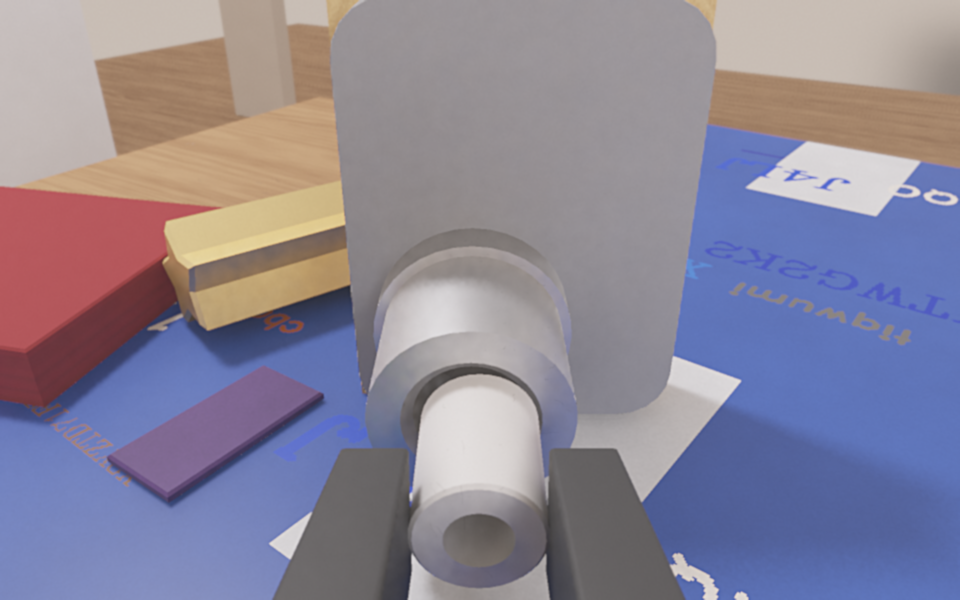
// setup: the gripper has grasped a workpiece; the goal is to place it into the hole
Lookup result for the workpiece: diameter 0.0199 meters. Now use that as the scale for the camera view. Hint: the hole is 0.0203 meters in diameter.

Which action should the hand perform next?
Move the workpiece 1.4 mm left. Then push it straight in.
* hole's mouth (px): (471, 422)
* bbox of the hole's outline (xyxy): [412, 373, 530, 468]
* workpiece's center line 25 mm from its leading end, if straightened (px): (479, 534)
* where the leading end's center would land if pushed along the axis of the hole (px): (479, 422)
